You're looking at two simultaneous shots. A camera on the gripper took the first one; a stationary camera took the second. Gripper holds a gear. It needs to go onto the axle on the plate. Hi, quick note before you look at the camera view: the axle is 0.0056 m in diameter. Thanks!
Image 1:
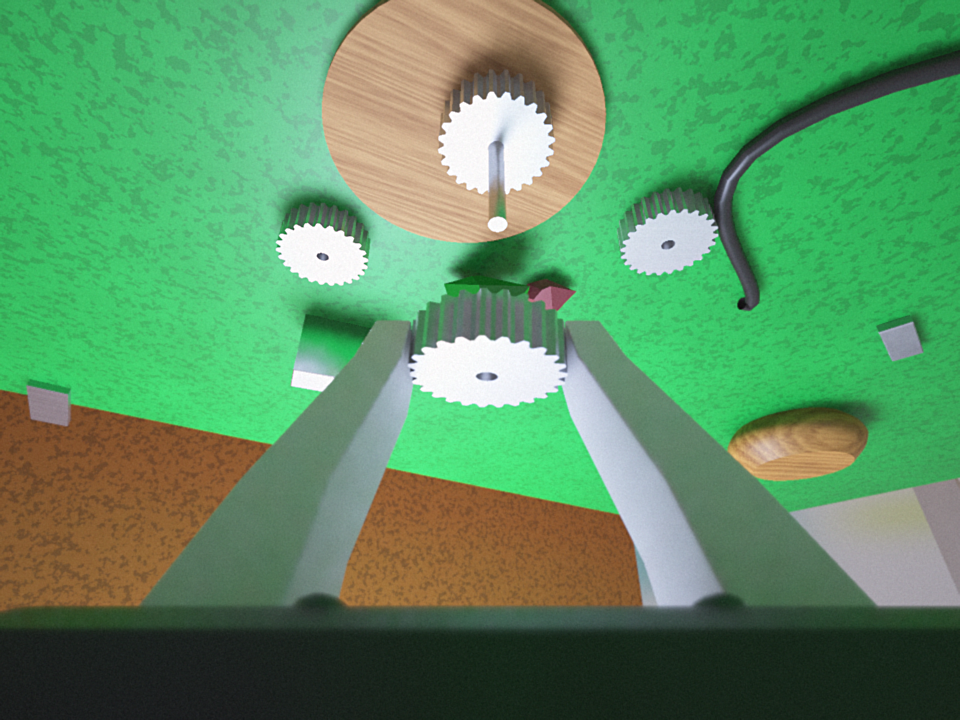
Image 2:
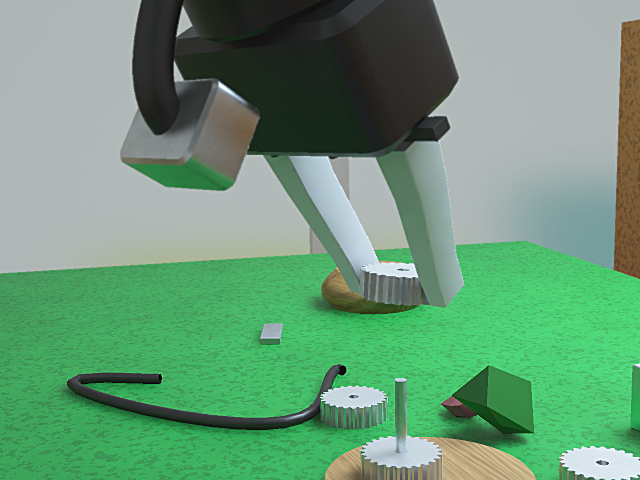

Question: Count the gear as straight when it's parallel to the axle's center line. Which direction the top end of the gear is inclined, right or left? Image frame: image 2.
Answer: It is inclined to the right.
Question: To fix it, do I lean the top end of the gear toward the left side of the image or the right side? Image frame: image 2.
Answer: Left side
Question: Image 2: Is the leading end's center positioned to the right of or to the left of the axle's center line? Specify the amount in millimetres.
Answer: 0.8 mm right
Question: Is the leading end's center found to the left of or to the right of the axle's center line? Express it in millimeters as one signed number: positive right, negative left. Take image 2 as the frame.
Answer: 0.8
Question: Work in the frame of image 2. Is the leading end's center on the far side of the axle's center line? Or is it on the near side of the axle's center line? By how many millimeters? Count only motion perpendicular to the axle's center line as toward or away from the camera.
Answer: 4.0 mm to the near side
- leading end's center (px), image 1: (488, 332)
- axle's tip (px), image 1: (497, 224)
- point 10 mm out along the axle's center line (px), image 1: (498, 248)
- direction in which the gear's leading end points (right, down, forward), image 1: [0.04, -0.89, 0.45]
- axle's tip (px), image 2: (400, 379)
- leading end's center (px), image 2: (401, 296)
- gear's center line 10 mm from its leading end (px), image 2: (402, 275)
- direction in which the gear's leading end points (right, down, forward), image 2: [-0.04, 0.99, 0.14]
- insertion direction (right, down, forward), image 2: [0.02, 0.99, 0.16]
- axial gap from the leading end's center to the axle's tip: 41.8 mm
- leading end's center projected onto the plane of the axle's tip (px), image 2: (402, 382)
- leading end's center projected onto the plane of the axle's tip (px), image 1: (487, 217)
